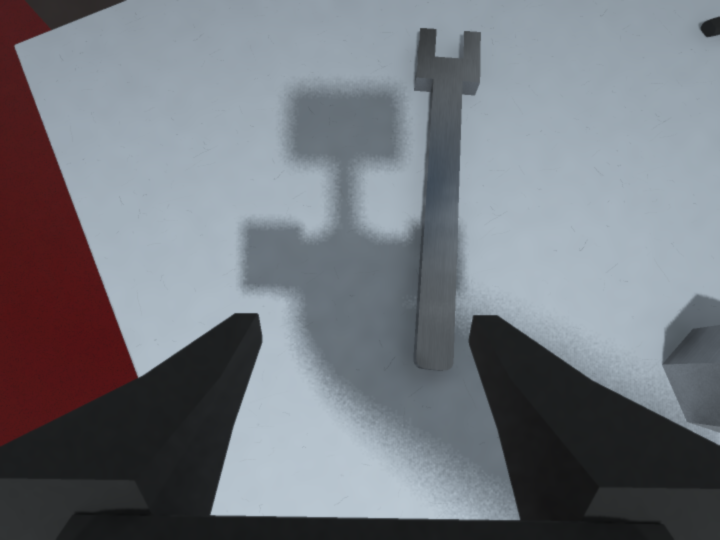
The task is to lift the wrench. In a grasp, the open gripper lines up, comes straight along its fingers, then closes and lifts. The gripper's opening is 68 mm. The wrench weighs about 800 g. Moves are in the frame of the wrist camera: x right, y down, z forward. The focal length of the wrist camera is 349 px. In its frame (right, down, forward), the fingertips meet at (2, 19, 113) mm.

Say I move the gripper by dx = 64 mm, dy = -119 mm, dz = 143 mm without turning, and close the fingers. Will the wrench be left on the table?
Yes.

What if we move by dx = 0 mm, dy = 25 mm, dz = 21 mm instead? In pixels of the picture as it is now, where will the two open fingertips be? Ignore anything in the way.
(276, 383) and (452, 384)

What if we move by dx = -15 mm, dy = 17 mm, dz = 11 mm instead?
(228, 369) and (419, 371)

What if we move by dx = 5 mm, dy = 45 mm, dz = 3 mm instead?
(278, 459) and (482, 462)

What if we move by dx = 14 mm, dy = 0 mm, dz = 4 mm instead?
(304, 324) and (508, 326)

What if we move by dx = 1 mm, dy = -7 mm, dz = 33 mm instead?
(286, 297) and (449, 298)

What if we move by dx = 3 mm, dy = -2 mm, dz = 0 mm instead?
(268, 318) and (478, 320)

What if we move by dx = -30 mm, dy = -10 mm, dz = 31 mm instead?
(211, 290) and (374, 291)

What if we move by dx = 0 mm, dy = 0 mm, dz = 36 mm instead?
(284, 312) and (443, 313)
